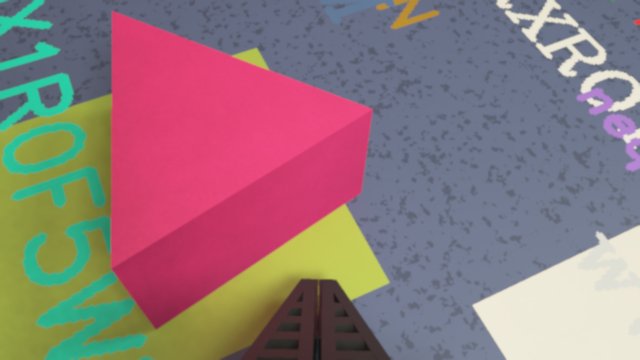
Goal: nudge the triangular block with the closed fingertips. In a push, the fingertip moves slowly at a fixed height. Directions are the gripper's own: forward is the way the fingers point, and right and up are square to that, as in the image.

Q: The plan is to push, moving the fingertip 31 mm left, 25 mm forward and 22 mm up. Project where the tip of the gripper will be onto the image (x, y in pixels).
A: [224, 193]

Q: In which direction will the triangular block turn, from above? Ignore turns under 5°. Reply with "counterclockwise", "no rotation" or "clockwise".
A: no rotation

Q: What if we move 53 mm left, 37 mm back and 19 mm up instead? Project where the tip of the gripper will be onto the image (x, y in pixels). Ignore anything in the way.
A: [70, 293]
